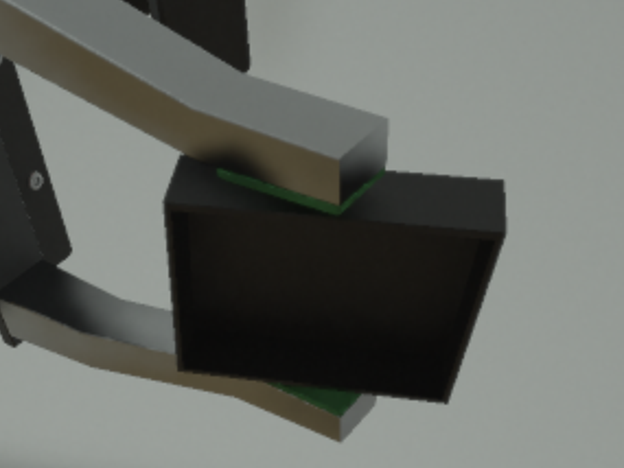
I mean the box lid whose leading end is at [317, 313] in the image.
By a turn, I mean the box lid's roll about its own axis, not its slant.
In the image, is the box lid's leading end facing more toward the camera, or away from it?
toward
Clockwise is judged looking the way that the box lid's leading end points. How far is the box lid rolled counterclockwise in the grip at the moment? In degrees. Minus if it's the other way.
7
